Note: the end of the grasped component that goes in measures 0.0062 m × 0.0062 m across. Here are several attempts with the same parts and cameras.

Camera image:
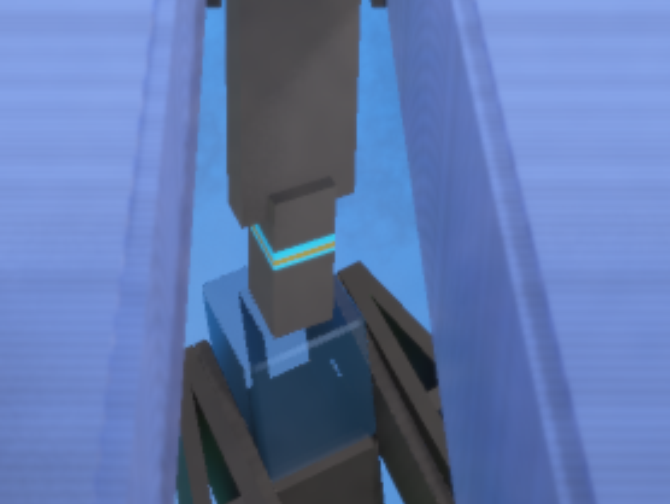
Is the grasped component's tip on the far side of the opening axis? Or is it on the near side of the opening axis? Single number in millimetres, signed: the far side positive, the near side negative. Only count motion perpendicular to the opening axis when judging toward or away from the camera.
-2
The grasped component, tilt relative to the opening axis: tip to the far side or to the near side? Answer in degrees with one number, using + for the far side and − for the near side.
3
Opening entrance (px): x=281, y=300

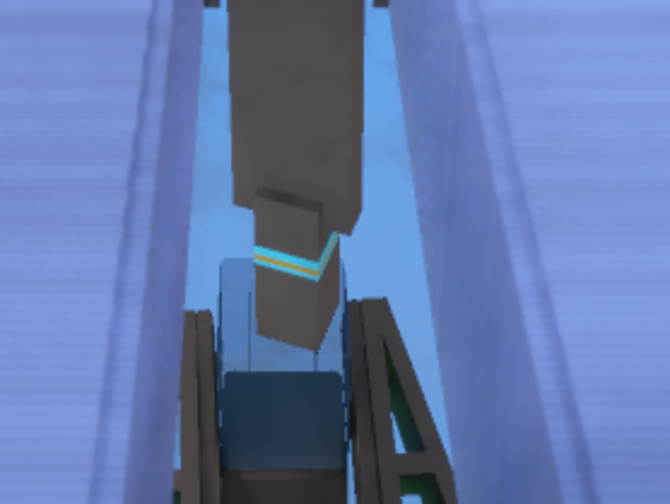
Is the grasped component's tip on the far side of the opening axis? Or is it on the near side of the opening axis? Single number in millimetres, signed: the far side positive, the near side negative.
-2
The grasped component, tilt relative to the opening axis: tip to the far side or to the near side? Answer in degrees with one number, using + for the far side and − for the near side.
-1
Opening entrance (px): x=283, y=304

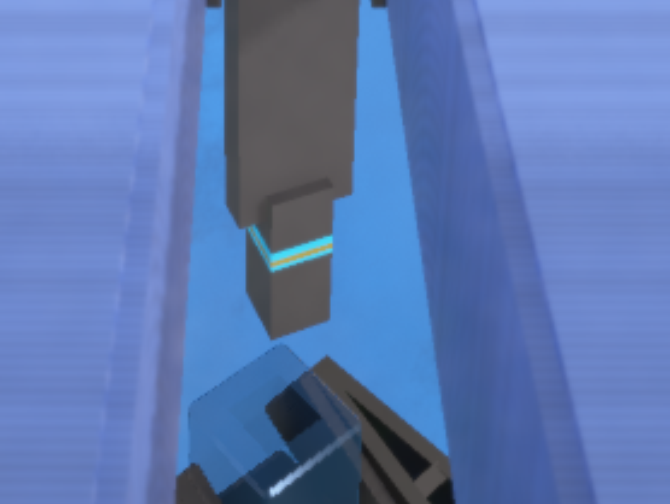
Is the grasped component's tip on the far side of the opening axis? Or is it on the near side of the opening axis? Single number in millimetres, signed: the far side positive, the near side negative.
3
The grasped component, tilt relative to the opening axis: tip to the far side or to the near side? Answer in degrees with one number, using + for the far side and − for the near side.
0
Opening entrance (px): x=274, y=413

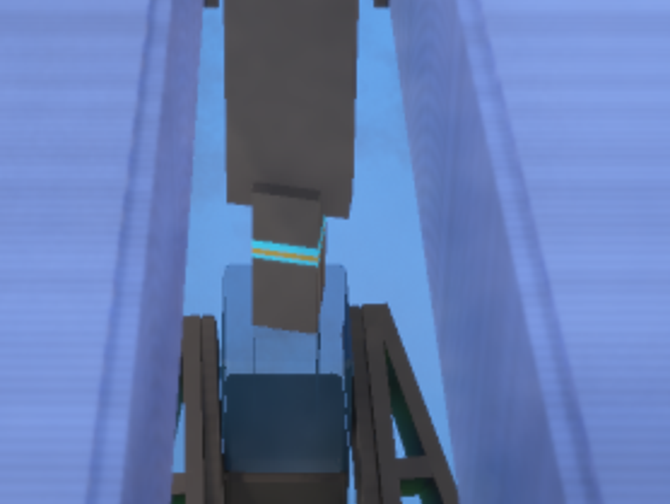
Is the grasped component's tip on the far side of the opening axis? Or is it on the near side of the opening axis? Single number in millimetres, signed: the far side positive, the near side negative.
-2
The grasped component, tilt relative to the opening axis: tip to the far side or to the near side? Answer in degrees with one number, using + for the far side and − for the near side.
0
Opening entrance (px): x=285, y=310

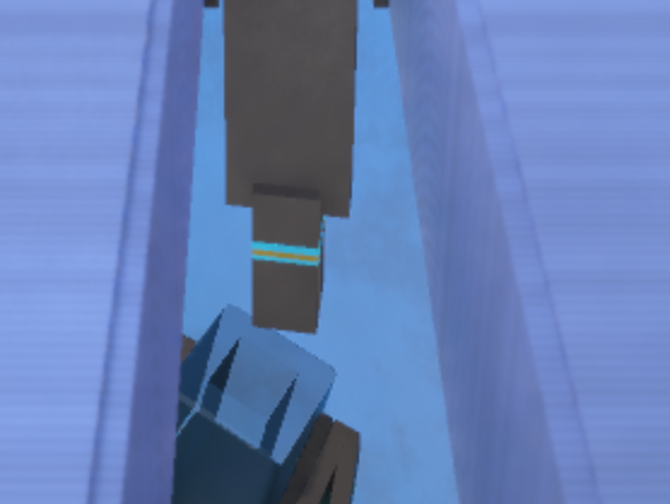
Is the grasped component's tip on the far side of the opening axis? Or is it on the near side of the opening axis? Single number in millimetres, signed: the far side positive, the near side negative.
6
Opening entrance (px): x=253, y=376

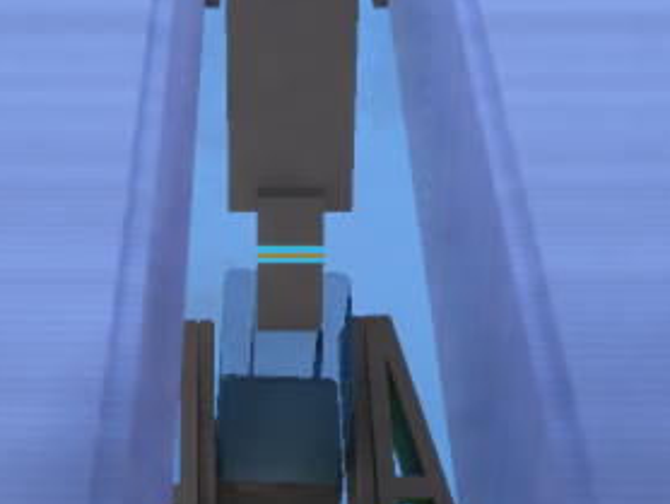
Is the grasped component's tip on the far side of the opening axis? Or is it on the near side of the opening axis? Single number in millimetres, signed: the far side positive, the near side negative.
1
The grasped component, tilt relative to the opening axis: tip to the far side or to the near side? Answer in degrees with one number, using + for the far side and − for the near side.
-3
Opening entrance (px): x=288, y=322

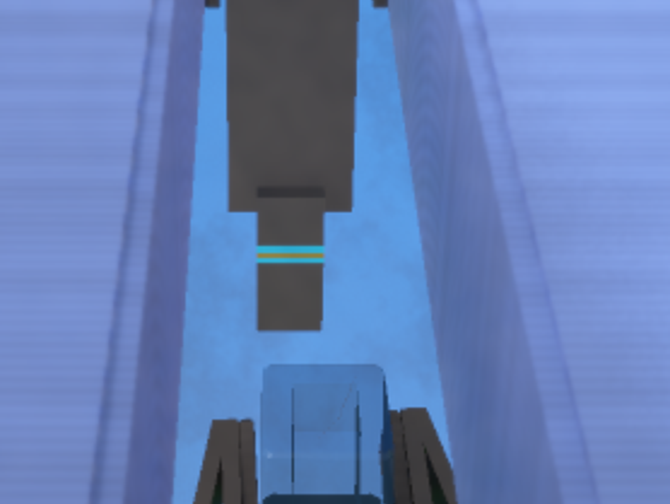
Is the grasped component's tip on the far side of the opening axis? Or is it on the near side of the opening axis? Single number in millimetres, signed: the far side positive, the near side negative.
0
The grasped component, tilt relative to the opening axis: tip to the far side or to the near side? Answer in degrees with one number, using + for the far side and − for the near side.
11
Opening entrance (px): x=325, y=406

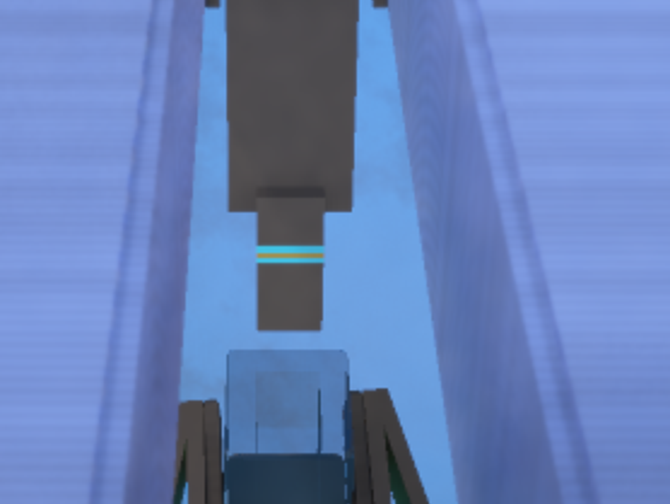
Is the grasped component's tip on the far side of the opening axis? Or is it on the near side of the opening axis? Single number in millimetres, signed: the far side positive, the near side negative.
0
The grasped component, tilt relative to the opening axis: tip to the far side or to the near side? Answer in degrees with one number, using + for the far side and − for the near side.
0
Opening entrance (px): x=288, y=398
